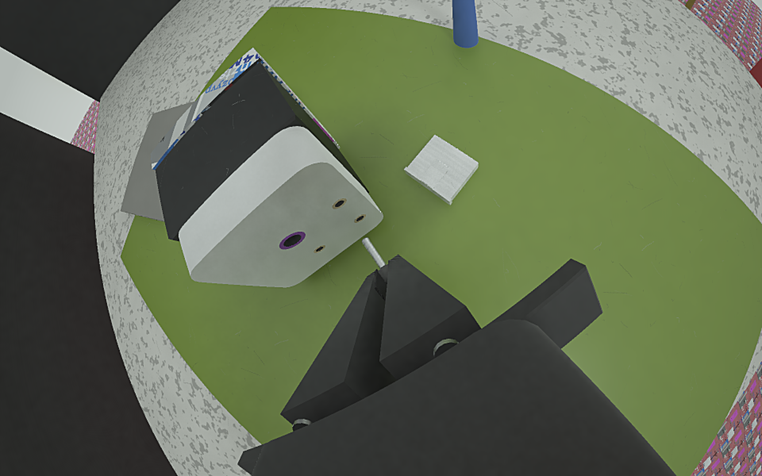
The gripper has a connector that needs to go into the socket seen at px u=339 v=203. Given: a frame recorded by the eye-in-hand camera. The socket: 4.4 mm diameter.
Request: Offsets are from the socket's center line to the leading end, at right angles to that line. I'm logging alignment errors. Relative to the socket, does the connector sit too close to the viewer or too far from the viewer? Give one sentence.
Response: It sits too far from the viewer.
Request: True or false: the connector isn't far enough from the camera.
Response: False
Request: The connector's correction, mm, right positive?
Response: -0.7 mm
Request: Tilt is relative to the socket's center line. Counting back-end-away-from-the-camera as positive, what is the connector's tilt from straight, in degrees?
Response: 6 degrees
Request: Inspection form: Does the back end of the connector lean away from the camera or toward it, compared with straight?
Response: The back end leans 6° away from the camera.
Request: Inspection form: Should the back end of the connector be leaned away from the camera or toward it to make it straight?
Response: The back end should be leaned 6° toward the camera.
